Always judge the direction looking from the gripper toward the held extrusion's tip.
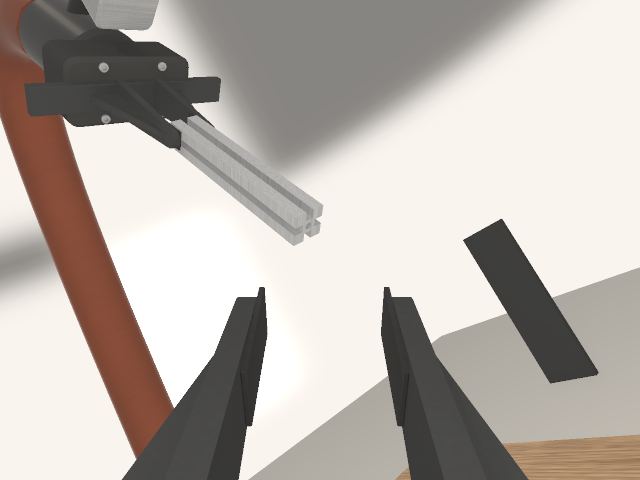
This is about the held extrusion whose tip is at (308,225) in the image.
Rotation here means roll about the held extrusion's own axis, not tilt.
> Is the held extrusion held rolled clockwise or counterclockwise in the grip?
Clockwise

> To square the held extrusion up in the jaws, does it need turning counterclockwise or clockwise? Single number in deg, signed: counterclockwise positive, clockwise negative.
8
